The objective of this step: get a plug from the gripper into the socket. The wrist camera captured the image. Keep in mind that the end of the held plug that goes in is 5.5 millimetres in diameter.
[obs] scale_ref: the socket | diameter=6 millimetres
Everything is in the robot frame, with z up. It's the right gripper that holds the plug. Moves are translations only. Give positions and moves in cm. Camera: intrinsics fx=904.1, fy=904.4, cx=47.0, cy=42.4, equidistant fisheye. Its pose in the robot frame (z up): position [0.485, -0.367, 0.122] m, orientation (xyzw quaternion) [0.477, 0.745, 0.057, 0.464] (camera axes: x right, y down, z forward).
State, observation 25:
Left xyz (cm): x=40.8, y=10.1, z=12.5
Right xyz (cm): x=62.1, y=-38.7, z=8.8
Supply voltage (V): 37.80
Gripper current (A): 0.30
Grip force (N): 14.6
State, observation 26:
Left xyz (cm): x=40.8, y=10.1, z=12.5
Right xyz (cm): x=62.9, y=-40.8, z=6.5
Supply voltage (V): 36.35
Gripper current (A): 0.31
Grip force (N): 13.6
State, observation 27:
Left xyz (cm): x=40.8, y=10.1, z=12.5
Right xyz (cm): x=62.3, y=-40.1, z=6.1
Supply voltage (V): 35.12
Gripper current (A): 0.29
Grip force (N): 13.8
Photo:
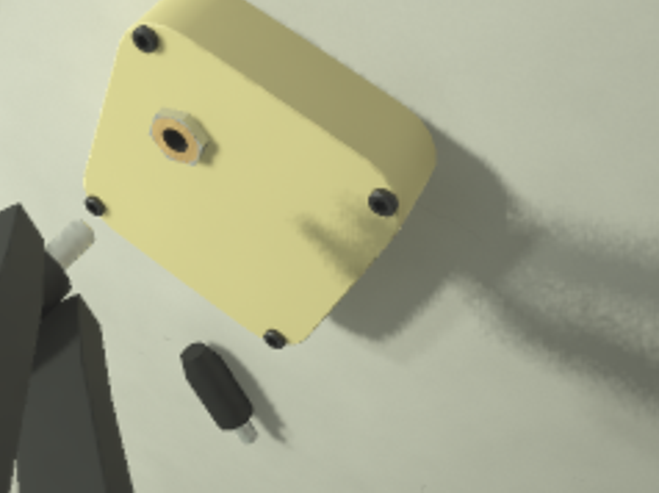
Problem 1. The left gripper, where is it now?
x=40.8, y=10.1, z=12.5
